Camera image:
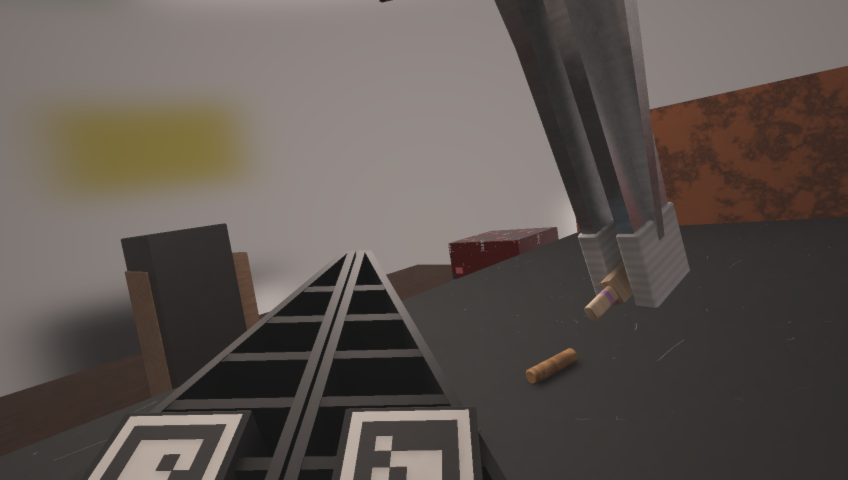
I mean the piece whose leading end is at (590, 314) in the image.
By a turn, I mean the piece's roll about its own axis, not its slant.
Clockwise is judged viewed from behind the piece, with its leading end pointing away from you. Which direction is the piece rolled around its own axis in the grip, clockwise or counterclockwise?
Clockwise

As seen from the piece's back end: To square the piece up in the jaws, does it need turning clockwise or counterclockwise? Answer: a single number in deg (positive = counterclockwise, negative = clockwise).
+20
